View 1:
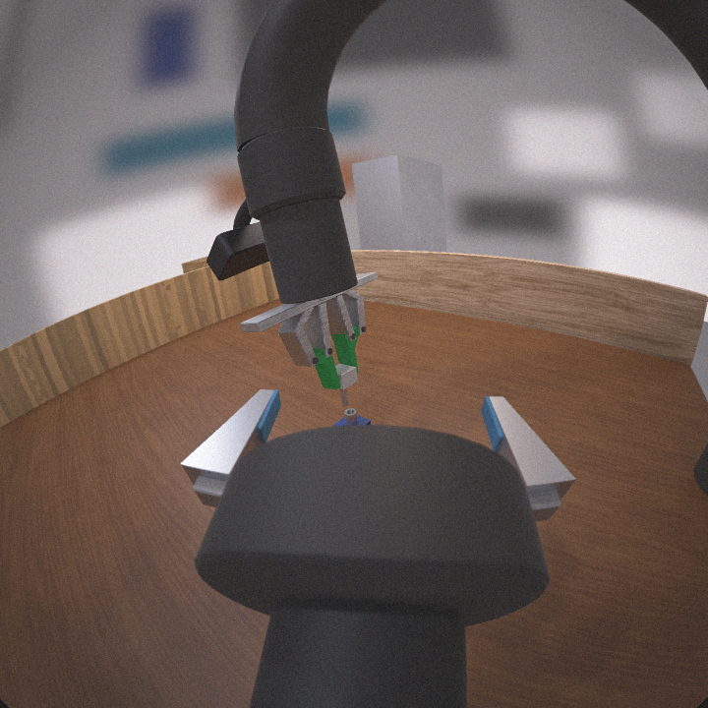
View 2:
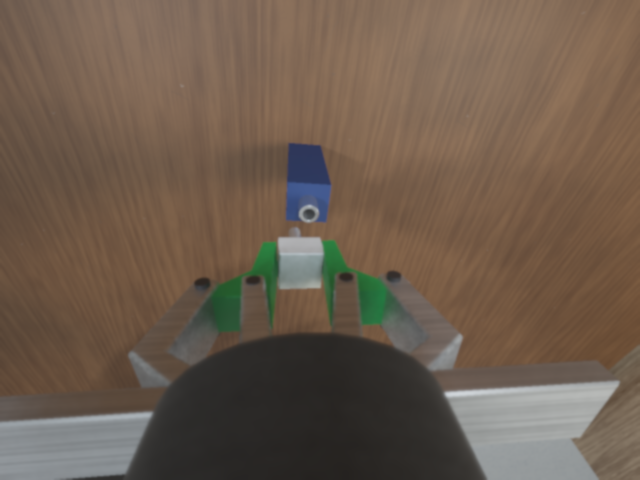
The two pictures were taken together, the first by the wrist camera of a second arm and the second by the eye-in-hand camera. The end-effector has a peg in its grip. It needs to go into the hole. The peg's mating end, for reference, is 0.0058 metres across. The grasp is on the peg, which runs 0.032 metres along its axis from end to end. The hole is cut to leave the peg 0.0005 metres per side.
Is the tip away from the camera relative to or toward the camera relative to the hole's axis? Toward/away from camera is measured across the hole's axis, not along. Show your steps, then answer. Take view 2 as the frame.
View 2: tip at (294, 232), hole at (308, 214)
View 1: tip at (345, 404), hole at (350, 411)
Let g be the gap along the axis, d the offset away from view 2's camera, and s the offset to the right in view 2
s ≈ -7.8 mm
In view 2 it looks 7.9 mm out along the axis: 0.5 g + 0.87 d + 0.05 s = 7.9
In view 1 it looks 5.9 mm out along the axis: 0.81 g - 0.37 d + 0.46 s = 5.9
Solving: g = 12.7 mm, d = 2.2 mm
So: Away
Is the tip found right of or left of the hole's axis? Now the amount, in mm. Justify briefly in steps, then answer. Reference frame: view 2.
Tip at (294, 232), hole at (308, 214)
Gap along the axis ≈ 12.7 mm
Pushed straight in, it lands at (294, 219)
Its miss has a component of 15.0 px left
Scale that way ≈ 1.93 px/mm
Offset = 15.0 / 1.93 = 7.8 mm
So: 7.8 mm left
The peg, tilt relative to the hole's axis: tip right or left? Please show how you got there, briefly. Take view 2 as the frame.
Tip at (294, 232)
30 mm back along its center line: (300, 269)
If it were straight, that would be at (294, 273)
The difference has a component of 6.1 px right
At about 2.52 px/mm, that's 6.1 / 2.52 = 2.4 mm
Its back end leans asin(2.4 / 30) = 5° that way, so its tip points left
So: Left
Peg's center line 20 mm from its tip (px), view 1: (342, 382)
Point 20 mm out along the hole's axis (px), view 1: (347, 392)
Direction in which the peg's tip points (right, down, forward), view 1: [0.11, 0.94, 0.32]
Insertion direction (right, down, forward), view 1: [0.10, 0.90, 0.42]
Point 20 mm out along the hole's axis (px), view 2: (311, 236)
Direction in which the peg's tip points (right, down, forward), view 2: [-0.16, -0.51, 0.84]
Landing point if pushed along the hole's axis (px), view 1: (347, 417)
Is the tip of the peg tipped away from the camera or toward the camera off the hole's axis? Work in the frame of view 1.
Toward
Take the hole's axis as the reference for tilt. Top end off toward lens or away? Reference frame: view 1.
away
